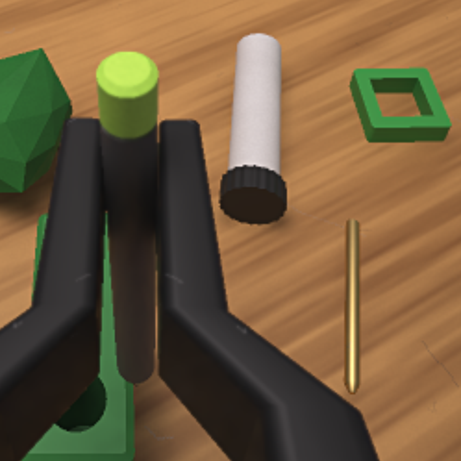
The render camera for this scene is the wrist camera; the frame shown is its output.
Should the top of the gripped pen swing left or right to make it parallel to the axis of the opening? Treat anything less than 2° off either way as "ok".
ok

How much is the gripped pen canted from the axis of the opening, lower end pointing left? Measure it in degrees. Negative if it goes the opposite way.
-1

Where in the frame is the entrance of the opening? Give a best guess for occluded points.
[76, 399]

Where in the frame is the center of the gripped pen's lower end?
[136, 384]

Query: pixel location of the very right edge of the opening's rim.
[106, 397]

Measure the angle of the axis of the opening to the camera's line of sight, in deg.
20

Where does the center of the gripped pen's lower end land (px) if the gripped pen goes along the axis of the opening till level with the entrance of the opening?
[136, 398]

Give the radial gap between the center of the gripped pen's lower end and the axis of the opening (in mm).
13.6
